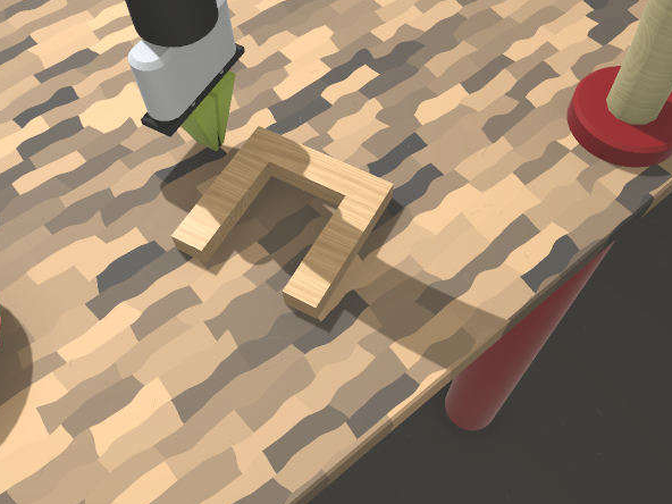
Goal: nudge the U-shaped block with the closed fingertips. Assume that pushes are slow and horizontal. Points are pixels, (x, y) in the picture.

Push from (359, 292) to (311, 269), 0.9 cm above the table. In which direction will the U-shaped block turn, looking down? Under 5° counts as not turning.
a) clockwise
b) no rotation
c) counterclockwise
a
